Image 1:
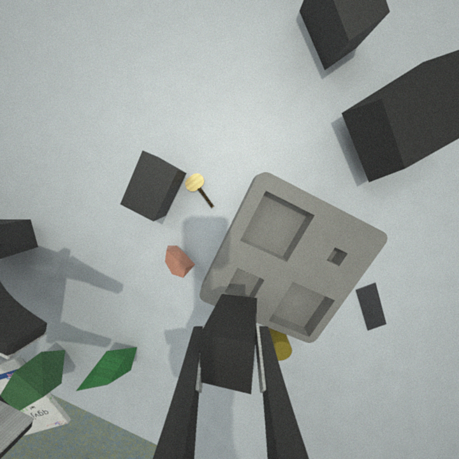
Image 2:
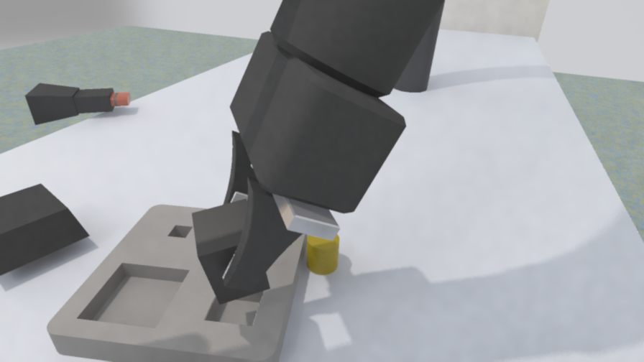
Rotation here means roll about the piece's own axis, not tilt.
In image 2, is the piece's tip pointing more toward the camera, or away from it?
away

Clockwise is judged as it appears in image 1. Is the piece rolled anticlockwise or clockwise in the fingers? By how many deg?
1° clockwise
